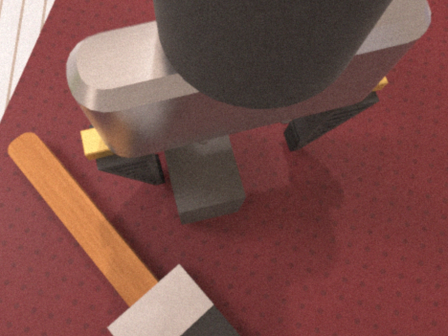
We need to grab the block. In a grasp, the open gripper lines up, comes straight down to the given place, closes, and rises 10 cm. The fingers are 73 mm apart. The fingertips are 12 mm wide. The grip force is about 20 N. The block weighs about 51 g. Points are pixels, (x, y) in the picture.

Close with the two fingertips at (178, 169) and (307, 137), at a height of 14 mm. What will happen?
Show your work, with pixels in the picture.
Way in: a finger hits the block at (176, 168).
Answer: A finger hits the block on the way in.
